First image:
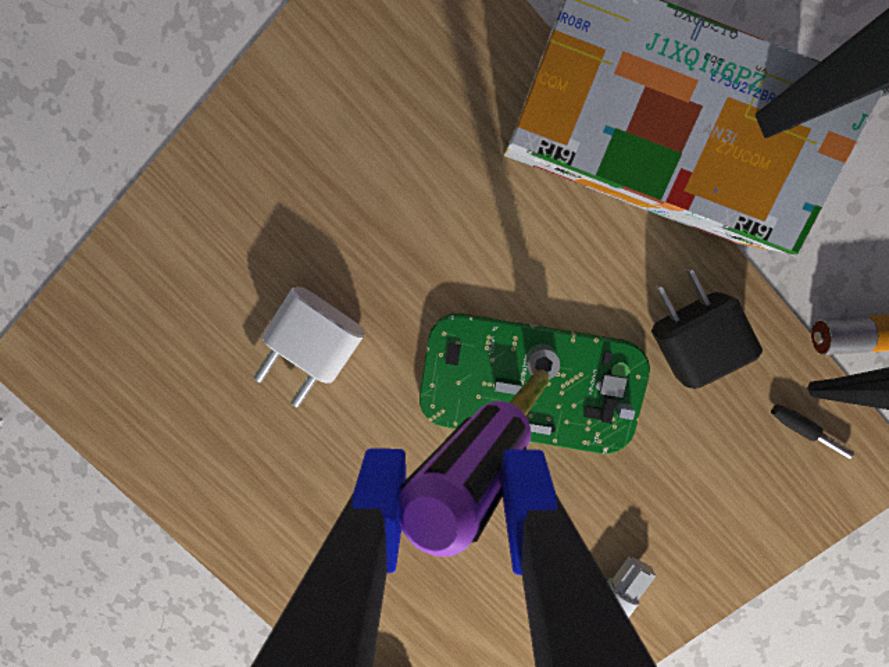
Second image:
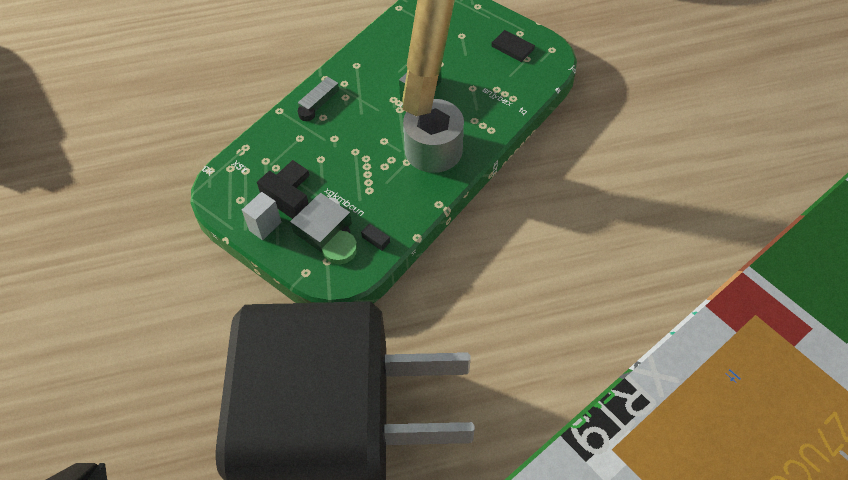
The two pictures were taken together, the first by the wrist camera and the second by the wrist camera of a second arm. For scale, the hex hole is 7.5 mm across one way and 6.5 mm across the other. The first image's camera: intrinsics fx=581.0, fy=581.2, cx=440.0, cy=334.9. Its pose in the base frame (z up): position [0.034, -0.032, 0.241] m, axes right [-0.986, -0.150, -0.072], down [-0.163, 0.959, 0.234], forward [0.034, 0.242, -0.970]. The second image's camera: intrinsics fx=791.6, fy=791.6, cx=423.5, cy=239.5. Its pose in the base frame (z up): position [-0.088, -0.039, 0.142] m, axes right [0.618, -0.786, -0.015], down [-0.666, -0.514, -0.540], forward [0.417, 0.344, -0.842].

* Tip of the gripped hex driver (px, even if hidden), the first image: [541, 376]
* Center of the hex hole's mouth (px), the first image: [543, 365]
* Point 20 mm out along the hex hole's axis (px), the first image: [549, 380]
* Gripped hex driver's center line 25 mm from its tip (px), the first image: [528, 393]
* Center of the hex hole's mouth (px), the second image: [433, 121]
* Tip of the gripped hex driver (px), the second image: [416, 108]
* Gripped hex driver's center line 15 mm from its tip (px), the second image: [427, 45]
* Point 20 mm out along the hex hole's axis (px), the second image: [433, 50]
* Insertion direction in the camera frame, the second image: [0.01, 0.54, 0.84]
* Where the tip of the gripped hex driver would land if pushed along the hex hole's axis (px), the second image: [416, 111]
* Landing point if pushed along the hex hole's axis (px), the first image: [541, 376]

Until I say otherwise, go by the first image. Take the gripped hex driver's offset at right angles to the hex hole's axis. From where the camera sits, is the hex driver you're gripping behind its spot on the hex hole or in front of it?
Behind

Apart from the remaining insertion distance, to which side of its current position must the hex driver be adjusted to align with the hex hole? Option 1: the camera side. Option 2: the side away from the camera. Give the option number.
1

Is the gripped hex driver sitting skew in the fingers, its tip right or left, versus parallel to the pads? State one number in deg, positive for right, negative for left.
19

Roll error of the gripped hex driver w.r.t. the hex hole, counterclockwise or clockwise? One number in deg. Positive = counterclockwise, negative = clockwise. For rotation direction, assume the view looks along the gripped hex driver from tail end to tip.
9

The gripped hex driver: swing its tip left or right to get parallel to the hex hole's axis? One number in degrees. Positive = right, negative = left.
-14

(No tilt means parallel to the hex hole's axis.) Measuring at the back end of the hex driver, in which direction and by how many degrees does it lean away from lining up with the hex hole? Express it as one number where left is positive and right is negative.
+14°

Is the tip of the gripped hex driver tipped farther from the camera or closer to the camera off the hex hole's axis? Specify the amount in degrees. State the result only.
8° farther

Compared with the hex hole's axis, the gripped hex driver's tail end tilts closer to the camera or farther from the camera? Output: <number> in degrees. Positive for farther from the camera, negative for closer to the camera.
-8

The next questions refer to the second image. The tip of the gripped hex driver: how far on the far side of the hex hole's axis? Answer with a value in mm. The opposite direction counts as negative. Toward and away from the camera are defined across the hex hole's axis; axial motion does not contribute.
3.0

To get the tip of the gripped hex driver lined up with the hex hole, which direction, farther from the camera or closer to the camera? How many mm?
3.0 mm closer
